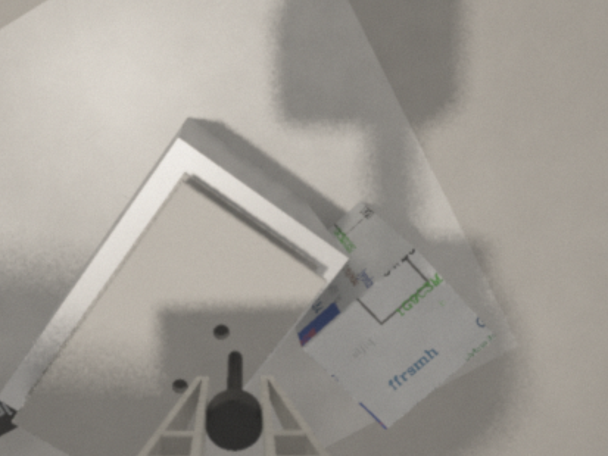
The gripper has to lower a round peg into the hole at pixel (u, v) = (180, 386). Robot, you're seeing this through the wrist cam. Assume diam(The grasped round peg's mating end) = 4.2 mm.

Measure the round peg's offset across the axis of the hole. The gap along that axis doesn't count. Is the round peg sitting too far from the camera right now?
No

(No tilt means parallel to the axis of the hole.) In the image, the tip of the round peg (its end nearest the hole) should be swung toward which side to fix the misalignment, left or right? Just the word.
left

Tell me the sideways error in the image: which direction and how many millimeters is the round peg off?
Right, 16.1 mm
